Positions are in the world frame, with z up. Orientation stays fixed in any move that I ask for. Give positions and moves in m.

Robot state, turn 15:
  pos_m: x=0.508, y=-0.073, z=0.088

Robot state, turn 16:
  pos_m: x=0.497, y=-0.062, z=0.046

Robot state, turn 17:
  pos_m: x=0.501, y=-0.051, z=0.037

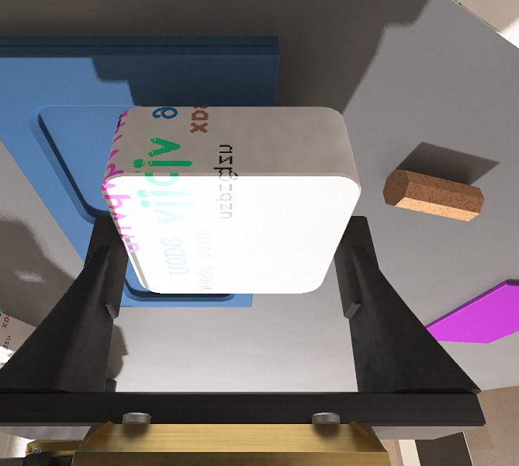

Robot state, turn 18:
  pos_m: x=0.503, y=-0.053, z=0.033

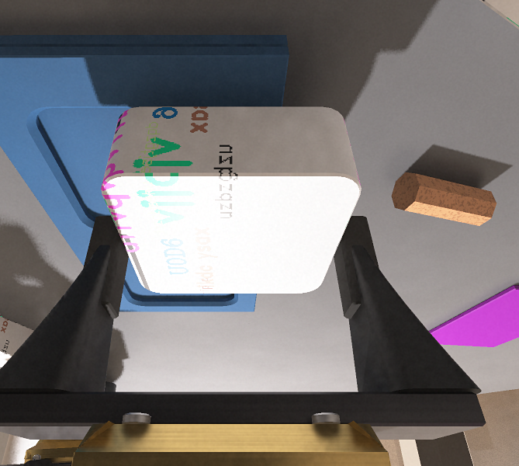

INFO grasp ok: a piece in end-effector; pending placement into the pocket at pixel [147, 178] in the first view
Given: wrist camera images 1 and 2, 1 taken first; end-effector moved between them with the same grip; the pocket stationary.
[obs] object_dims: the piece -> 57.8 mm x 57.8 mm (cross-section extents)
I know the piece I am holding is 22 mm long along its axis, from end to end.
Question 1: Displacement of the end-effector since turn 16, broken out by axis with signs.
x=0.006, y=0.009, z=-0.013
